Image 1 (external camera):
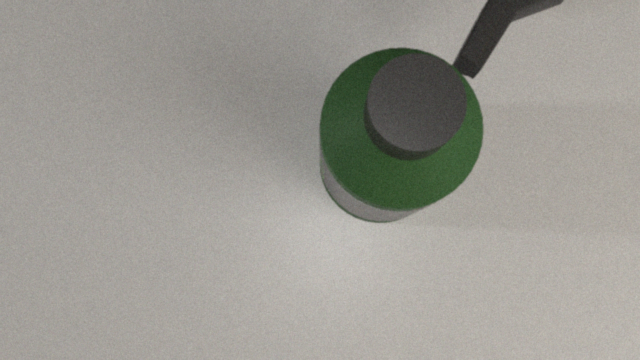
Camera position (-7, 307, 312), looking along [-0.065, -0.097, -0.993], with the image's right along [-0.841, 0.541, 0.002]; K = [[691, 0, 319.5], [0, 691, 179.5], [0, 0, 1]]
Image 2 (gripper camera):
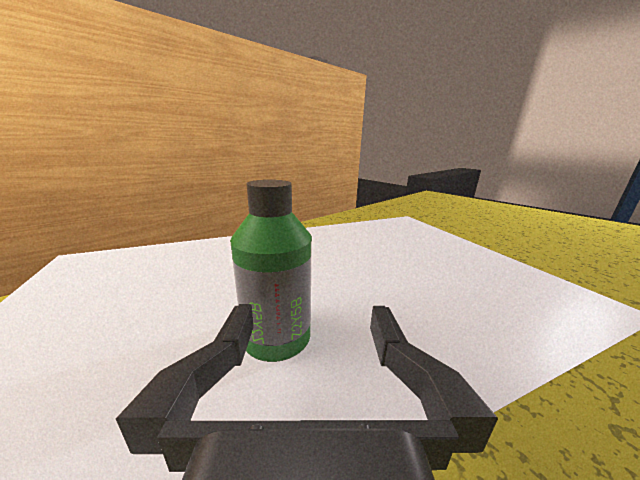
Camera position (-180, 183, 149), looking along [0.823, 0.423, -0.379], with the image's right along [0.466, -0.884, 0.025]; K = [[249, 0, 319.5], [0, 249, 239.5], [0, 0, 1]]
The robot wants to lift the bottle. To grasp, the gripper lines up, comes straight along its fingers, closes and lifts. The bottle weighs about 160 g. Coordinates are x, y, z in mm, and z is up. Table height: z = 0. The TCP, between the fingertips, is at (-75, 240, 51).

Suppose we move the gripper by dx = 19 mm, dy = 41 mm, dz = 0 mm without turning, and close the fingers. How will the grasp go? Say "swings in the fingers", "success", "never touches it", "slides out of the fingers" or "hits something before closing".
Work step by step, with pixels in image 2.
Open fingertips: (227, 282) and (324, 283)
Their height above the table: 51 mm
Way in: clear.
The fingers overlap it by 23 mm from their tips.
Width at the pads: 53 mm
Once gripped, the pads press on it about 10° from head-on.
Weight: about 160 g
Center of mass: (274, 280)
The pads can hold that.
Answer: success

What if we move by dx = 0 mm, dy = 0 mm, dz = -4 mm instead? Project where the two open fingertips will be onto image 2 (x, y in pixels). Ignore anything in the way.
(253, 321) and (370, 322)

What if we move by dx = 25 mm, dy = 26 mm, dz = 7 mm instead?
(248, 275) and (347, 277)

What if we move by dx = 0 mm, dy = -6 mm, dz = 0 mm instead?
(261, 319) and (381, 320)

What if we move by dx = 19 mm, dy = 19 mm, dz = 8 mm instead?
(250, 280) and (354, 282)
